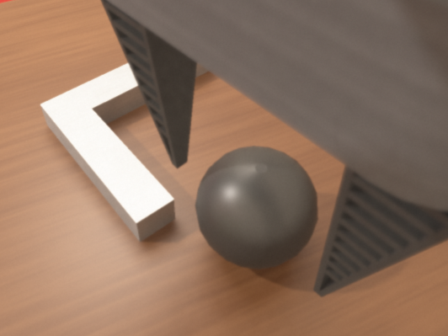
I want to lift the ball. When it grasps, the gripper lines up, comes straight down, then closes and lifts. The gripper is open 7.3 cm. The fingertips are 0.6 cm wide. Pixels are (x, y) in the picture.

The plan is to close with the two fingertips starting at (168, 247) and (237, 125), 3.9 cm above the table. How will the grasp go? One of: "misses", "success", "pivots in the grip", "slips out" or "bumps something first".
slips out
